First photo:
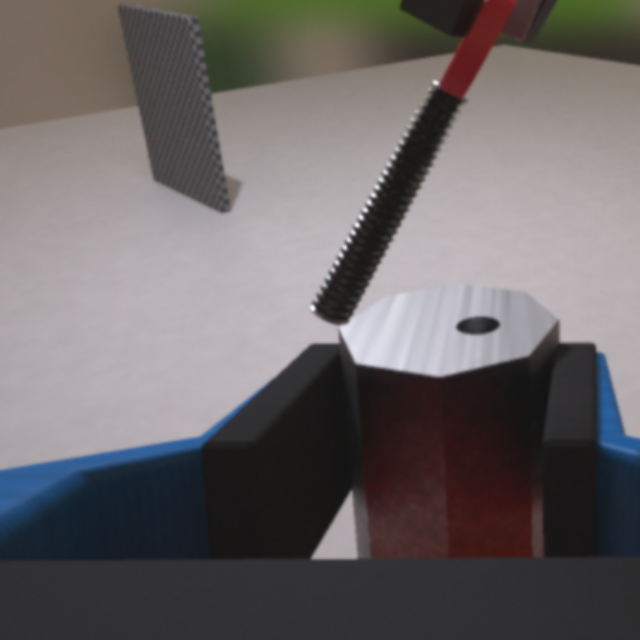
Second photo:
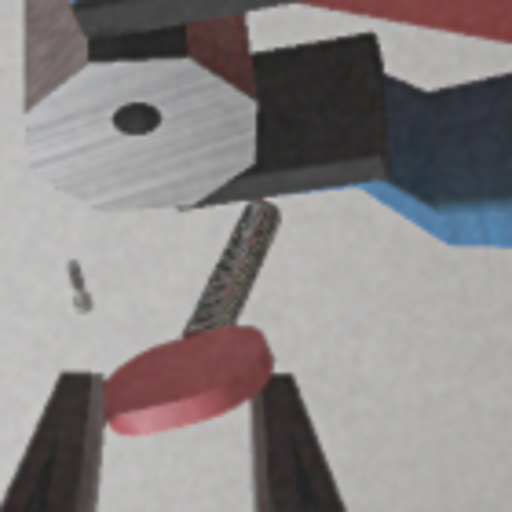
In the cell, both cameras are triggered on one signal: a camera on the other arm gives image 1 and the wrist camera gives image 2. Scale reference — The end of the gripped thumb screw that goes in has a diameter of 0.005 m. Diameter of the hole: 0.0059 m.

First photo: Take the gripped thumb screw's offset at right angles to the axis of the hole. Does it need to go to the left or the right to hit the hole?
right
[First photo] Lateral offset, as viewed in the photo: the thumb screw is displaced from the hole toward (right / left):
Left
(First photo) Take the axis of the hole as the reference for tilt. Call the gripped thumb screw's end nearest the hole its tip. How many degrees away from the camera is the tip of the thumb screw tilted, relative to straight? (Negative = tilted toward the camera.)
-4°
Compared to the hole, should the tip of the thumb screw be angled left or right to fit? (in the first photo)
Right.
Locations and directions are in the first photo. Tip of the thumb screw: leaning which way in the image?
Left
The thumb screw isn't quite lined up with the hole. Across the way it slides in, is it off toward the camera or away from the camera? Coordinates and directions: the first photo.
toward
